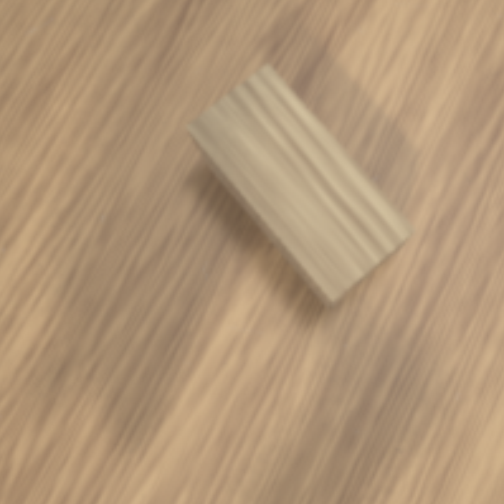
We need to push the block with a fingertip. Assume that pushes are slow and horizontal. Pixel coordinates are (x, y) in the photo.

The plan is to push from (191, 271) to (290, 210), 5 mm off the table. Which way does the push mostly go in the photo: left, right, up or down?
right

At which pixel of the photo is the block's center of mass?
(300, 193)

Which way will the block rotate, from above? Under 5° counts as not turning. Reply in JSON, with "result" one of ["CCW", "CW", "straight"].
{"result": "straight"}
